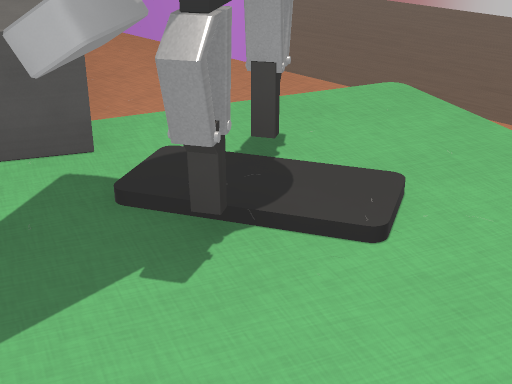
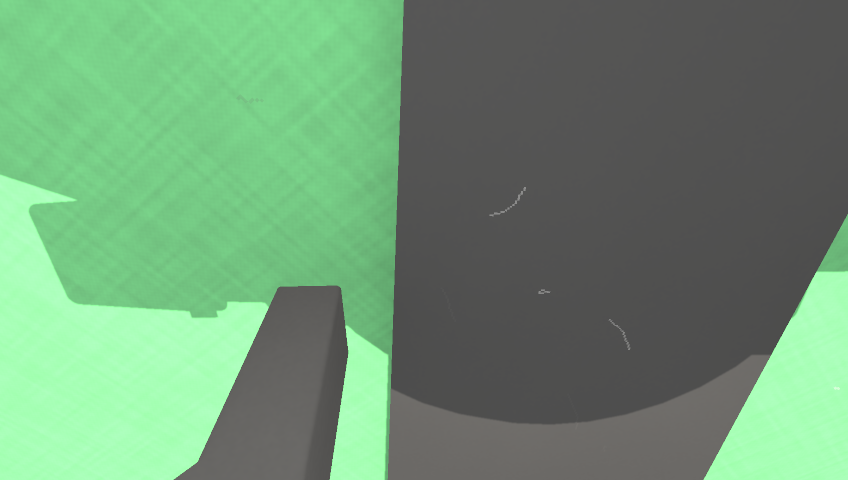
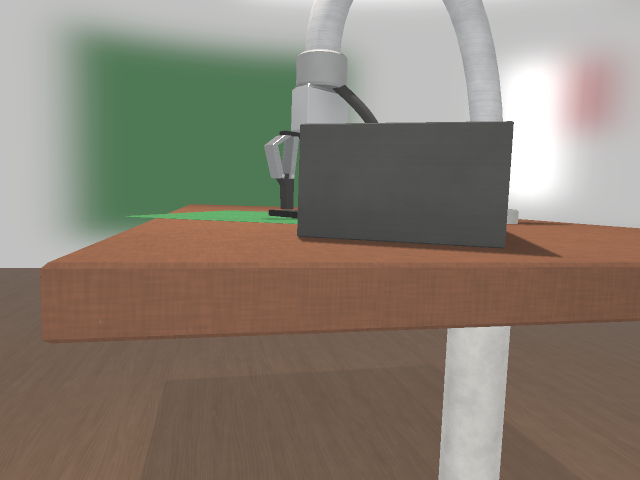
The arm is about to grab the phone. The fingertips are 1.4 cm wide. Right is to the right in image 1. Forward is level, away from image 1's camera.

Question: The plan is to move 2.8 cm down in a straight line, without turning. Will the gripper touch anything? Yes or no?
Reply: Yes
